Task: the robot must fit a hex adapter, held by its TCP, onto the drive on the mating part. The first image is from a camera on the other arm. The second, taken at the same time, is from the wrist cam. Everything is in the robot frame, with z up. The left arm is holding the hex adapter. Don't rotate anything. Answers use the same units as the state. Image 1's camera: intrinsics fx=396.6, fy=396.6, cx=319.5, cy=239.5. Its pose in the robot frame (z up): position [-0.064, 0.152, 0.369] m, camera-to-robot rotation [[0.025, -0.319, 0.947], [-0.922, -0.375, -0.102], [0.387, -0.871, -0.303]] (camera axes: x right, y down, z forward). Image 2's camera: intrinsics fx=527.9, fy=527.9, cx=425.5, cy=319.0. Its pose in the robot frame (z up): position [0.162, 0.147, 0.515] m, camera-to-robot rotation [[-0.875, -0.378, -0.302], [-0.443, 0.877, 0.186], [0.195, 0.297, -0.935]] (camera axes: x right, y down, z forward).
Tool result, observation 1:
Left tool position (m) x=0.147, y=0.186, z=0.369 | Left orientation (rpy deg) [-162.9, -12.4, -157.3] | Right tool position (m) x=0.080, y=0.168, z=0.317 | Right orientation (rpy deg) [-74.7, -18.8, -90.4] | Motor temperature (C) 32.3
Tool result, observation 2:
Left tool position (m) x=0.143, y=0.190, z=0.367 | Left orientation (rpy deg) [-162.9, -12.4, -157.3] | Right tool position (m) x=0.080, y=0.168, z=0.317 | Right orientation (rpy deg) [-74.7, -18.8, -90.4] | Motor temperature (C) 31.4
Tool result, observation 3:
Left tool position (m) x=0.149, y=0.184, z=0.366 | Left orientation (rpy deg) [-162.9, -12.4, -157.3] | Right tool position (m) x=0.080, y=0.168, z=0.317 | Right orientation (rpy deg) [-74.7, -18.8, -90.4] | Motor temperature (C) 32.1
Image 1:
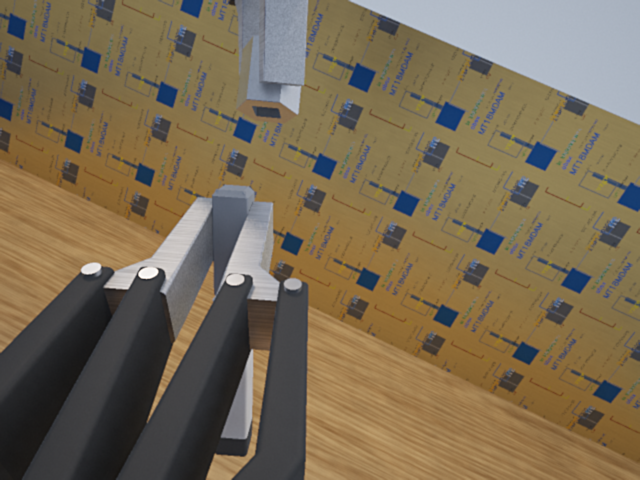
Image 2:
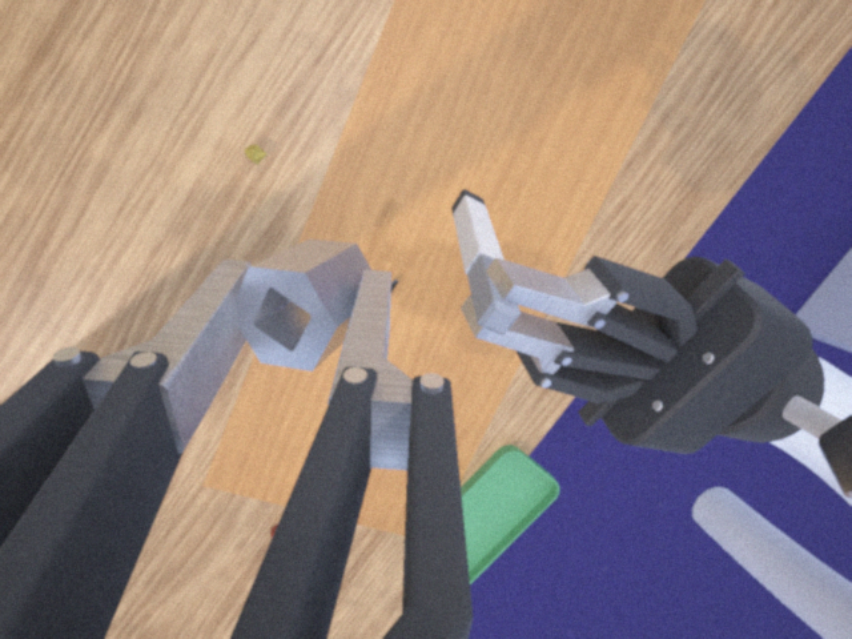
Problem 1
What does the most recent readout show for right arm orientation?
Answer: [-74.7, -18.8, -90.4]
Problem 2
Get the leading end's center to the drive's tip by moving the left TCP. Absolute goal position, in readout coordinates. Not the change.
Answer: x=0.083, y=0.177, z=0.342
